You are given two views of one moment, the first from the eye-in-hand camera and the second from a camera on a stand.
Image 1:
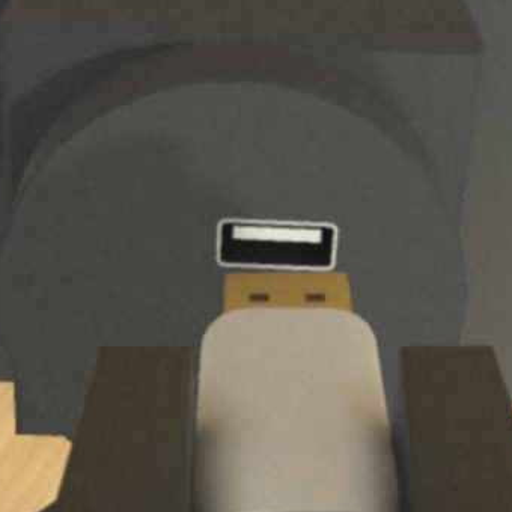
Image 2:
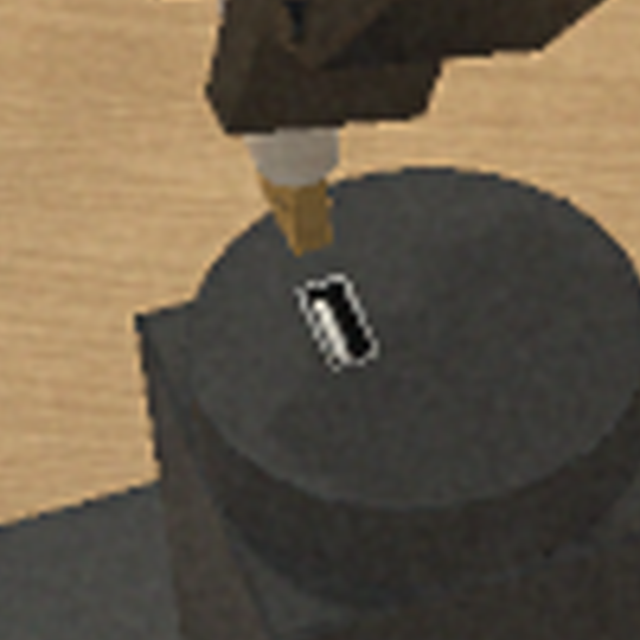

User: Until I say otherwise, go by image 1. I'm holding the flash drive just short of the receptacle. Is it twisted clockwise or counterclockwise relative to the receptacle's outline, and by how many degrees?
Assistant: Counterclockwise, 2.9 degrees.
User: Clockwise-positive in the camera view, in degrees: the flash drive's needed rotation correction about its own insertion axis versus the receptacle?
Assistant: 2.9°
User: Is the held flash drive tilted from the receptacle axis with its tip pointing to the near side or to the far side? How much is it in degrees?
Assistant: far side, 0.5°
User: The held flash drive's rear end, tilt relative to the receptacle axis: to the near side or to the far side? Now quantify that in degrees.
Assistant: near side, 0.5°
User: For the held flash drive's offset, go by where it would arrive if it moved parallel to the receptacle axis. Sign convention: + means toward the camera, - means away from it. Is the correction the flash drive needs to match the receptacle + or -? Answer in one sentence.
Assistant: The correction is -.
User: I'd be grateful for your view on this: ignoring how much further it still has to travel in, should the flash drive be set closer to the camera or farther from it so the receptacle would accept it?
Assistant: farther
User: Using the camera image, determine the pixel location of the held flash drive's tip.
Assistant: (285, 292)
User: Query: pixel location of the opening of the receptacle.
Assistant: (276, 244)
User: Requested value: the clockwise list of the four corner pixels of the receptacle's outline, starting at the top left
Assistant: (221, 221), (334, 226), (331, 267), (219, 262)
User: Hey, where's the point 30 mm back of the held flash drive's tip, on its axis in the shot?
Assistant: (293, 456)
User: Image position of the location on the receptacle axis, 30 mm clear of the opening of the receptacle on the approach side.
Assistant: (282, 380)
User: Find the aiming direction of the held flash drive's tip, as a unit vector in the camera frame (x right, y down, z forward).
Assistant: [0.00, -0.52, 0.85]
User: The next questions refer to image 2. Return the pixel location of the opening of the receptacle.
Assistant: (338, 322)
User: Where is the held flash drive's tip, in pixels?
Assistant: (295, 215)
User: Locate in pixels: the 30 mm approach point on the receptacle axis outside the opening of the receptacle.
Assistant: (319, 136)
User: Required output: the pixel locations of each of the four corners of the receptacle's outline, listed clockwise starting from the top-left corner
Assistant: (300, 290), (342, 279), (376, 354), (334, 365)
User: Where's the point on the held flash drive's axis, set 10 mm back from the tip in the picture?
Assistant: (288, 152)
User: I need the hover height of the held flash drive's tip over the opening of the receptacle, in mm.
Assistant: 18.6 mm
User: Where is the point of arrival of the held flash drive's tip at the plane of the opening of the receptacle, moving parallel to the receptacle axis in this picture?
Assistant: (308, 328)
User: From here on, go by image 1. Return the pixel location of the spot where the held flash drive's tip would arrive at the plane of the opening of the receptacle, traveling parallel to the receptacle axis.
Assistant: (281, 215)
